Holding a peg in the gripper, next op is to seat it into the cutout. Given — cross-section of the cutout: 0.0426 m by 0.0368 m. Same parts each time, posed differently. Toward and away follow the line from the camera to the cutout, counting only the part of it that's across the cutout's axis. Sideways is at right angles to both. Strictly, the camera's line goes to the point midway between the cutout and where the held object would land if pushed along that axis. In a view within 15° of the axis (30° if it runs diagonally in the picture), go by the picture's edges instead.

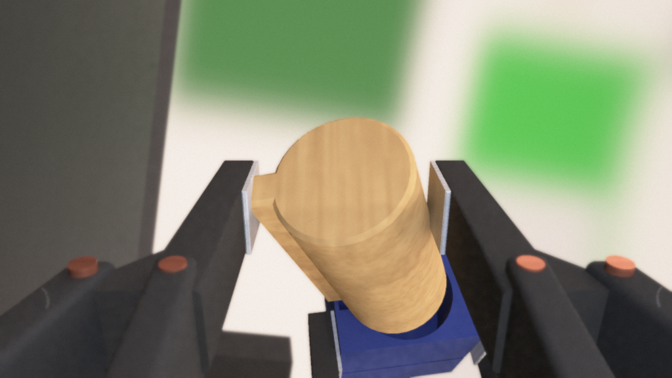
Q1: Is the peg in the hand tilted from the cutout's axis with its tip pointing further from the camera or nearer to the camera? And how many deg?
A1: 8° further
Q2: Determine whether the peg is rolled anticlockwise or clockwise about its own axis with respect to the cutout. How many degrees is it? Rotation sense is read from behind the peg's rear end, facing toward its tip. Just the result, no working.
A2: 8° clockwise
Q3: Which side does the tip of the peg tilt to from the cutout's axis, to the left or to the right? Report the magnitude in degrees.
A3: 16° right
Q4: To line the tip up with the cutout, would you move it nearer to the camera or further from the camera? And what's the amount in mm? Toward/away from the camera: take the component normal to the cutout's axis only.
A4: 1.8 mm further
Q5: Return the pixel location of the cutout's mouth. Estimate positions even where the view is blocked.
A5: (402, 290)

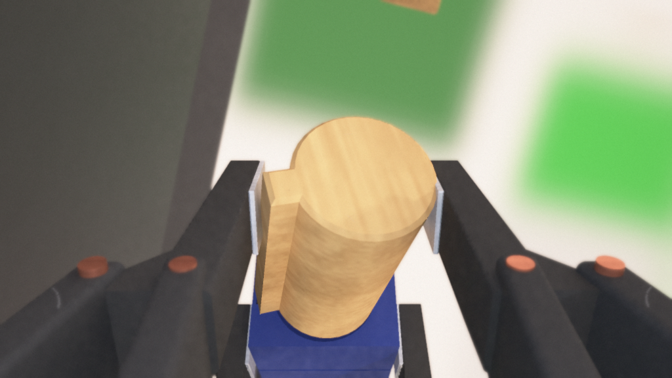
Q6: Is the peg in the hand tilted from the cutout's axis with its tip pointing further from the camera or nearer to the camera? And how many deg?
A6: 1° further
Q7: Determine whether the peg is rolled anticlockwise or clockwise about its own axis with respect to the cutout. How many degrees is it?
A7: 16° anticlockwise
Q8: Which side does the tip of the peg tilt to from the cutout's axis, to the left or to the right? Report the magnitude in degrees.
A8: 9° left
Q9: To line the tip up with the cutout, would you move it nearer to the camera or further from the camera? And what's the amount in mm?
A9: 0.0 mm
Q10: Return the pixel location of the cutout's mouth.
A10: (324, 291)

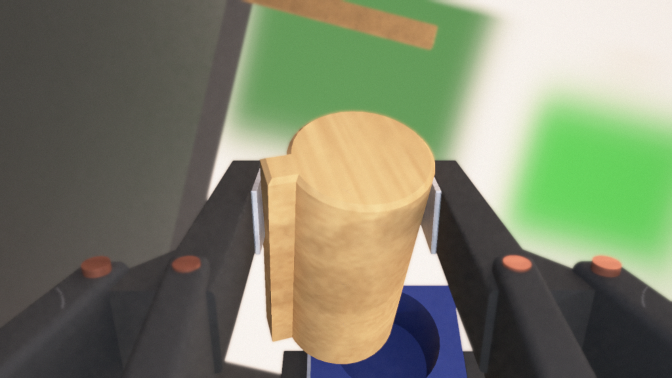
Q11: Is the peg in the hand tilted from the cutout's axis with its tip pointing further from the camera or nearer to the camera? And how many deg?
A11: 8° nearer
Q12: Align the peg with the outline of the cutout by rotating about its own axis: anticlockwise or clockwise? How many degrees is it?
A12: 16° clockwise
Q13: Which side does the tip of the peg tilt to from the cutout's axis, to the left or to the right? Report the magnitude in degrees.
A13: 1° left
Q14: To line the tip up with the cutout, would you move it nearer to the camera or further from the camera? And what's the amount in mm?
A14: 2.4 mm nearer
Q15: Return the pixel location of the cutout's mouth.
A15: (386, 337)

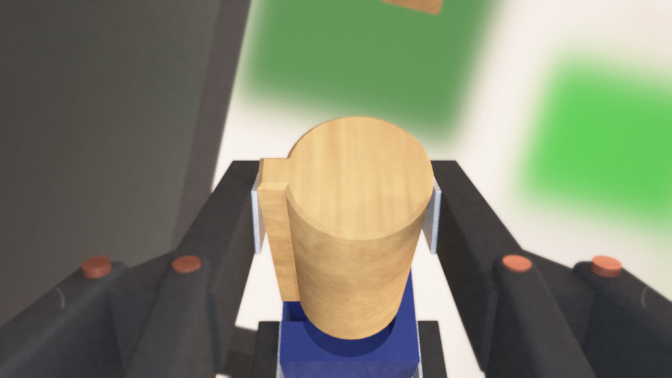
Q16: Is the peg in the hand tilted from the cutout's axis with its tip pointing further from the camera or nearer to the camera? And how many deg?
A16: 0°
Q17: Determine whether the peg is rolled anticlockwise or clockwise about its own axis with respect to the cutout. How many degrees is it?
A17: 0°
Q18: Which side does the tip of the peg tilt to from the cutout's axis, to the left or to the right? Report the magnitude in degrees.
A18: 0°
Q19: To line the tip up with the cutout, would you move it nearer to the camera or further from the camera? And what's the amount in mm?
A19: 0.0 mm
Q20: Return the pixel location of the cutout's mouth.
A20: (348, 309)

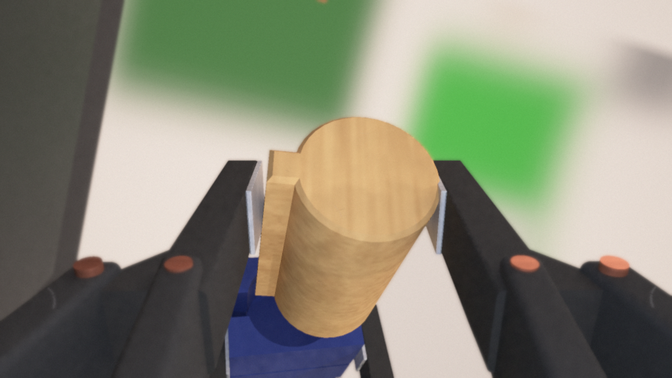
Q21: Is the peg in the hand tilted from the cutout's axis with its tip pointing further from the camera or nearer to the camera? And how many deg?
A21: 0°
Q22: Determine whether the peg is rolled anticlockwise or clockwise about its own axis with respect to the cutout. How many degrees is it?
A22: 8° clockwise
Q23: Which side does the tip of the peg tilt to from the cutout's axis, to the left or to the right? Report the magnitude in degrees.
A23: 0°
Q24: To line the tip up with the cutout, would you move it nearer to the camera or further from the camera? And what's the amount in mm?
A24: 1.6 mm further
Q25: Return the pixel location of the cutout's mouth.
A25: (293, 300)
